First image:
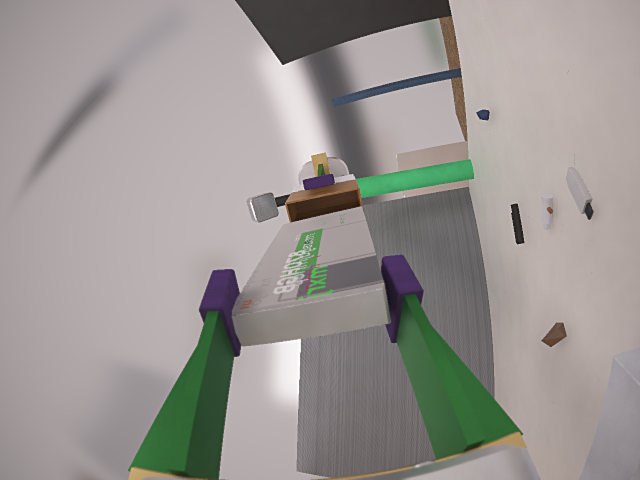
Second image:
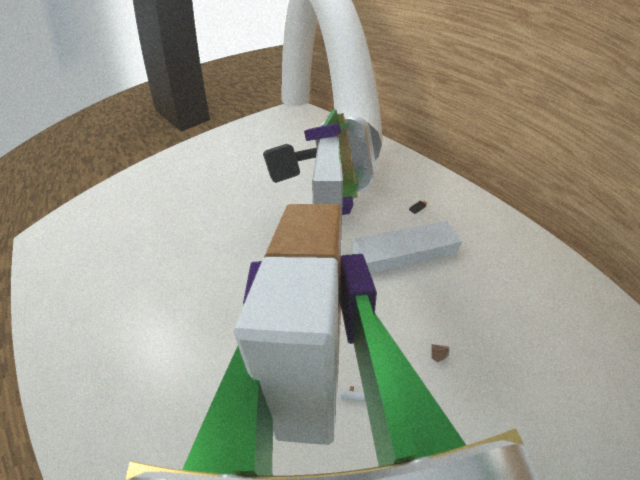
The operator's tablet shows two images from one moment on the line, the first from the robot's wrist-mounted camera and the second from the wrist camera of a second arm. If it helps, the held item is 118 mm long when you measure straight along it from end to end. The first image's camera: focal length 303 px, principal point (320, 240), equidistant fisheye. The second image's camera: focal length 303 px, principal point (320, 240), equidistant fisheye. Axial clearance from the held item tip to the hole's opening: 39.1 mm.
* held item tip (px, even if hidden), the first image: (324, 225)
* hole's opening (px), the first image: (324, 207)
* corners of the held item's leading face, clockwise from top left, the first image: (284, 225), (361, 207), (365, 226), (290, 243)
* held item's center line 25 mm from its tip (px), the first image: (322, 236)
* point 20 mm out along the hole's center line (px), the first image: (323, 214)
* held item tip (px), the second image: (327, 228)
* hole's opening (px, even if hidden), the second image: (316, 267)
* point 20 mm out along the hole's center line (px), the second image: (320, 244)
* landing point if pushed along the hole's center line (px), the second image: (321, 268)
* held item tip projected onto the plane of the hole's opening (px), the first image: (325, 210)
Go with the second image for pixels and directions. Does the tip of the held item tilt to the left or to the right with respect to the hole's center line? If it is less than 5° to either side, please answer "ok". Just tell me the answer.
ok
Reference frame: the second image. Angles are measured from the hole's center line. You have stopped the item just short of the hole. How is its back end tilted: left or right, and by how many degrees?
Left, 3°
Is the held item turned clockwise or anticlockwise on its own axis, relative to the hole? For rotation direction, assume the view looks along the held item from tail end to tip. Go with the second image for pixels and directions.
anticlockwise
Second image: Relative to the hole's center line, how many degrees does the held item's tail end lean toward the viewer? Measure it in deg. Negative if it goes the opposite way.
1
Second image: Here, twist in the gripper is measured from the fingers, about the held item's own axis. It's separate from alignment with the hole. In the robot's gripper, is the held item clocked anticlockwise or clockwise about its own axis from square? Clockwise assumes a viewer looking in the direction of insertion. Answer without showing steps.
anticlockwise
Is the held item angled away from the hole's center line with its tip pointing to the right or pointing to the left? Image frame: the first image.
right
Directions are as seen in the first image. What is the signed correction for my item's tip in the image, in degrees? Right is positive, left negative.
-2°
